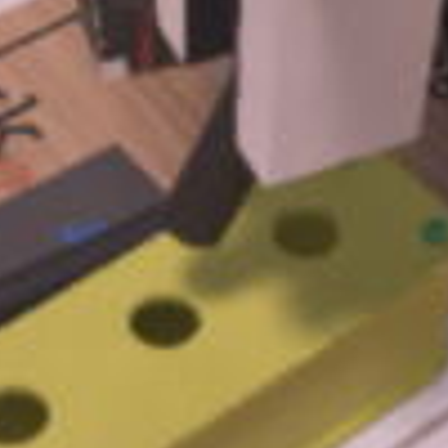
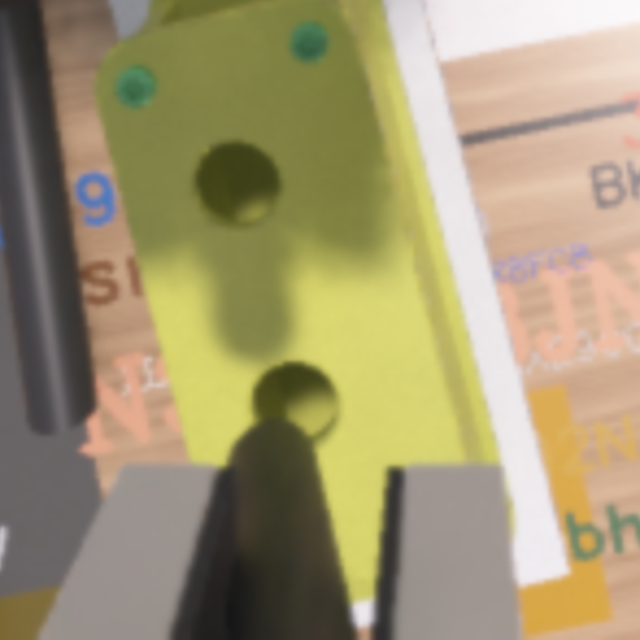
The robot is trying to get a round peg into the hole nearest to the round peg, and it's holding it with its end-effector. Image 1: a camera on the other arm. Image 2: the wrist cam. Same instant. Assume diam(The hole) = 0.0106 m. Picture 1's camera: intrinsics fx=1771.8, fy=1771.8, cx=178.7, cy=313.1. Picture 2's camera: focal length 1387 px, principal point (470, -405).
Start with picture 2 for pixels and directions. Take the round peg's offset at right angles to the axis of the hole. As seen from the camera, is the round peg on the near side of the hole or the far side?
near

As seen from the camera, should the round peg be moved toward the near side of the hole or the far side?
far

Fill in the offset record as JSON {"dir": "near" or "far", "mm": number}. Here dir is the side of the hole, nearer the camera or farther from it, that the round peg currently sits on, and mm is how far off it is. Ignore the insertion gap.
{"dir": "near", "mm": 5}

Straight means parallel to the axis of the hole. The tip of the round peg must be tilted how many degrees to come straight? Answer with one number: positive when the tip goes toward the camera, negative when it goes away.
+20.0°

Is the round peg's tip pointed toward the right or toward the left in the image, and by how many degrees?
Toward the left, 5.9°

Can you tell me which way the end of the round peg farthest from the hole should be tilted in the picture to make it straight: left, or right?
Left

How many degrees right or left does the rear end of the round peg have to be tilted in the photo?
5.9° left.
